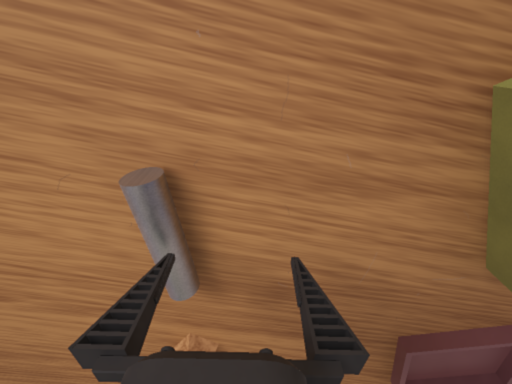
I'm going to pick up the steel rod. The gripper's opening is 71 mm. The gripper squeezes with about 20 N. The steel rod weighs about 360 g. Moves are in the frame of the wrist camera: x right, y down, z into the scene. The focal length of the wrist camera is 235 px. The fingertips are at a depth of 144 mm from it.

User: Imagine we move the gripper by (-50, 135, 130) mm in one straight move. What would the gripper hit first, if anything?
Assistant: The steel rod

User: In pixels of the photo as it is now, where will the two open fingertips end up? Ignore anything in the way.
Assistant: (170, 341) and (231, 342)
